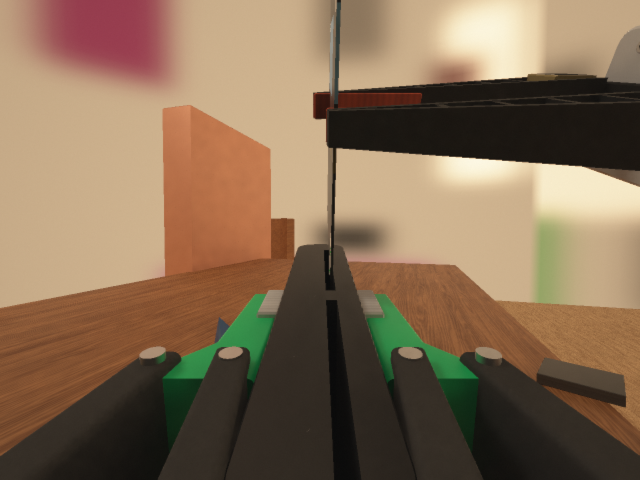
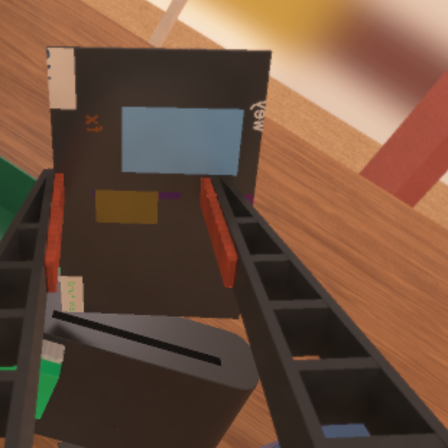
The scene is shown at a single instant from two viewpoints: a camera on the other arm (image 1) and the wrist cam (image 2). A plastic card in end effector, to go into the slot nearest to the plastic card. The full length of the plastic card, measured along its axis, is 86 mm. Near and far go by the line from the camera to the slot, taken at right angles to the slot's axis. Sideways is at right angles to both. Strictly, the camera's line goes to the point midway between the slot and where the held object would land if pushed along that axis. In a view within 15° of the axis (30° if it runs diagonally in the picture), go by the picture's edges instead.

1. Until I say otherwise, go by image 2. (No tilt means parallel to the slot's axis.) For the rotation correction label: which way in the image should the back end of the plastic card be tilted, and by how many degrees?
Right, 17°
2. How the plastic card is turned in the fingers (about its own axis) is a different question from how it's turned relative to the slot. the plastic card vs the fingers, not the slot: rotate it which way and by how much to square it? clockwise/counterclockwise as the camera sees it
counterclockwise, 6°
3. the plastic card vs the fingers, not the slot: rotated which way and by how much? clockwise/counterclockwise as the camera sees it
clockwise, 6°
